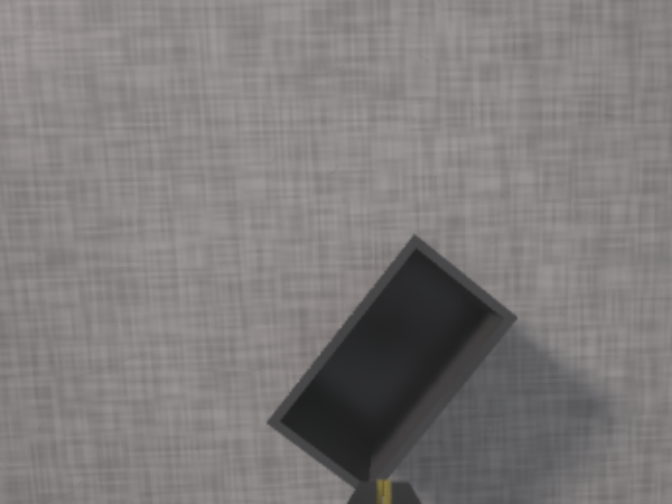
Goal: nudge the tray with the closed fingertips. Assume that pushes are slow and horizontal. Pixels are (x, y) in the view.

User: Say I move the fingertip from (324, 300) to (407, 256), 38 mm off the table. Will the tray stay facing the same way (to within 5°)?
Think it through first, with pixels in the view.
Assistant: In the view, it goes mostly right.
The center of mass is at (391, 357). Projected to the push's height, it's at (391, 363).
The push's line passes above the center of mass.
Pushing right, above the center of mass, turns it clockwise.
Answer: No.
